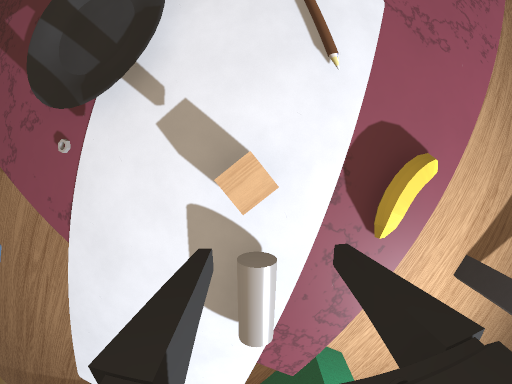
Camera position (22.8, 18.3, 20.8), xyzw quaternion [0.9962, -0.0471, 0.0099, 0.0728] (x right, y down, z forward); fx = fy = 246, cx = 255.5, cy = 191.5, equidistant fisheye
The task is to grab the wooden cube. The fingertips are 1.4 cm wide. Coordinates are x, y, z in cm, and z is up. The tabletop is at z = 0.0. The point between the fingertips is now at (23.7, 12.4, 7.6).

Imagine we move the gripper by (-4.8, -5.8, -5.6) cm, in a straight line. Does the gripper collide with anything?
Yes

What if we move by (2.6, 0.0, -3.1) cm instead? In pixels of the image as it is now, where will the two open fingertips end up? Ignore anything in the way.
(255, 238) and (352, 233)

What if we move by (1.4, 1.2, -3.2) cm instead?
(237, 221) and (337, 218)

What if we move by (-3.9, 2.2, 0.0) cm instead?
(144, 228) and (265, 228)

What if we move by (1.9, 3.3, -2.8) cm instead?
(240, 193) and (345, 191)
